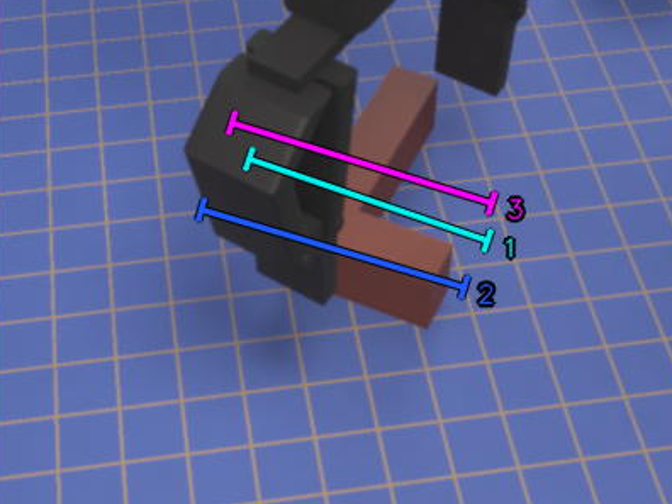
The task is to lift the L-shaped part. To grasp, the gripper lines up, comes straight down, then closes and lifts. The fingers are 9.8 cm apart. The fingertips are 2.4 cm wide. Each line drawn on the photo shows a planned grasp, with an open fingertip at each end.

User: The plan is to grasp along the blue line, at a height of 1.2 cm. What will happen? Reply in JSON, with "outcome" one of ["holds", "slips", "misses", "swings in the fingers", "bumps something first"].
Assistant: {"outcome": "holds"}
